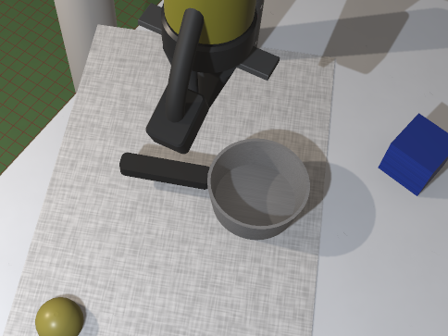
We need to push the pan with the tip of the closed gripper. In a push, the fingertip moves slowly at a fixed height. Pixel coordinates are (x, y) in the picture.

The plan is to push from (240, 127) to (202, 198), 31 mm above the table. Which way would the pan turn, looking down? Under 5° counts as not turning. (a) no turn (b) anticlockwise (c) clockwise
b
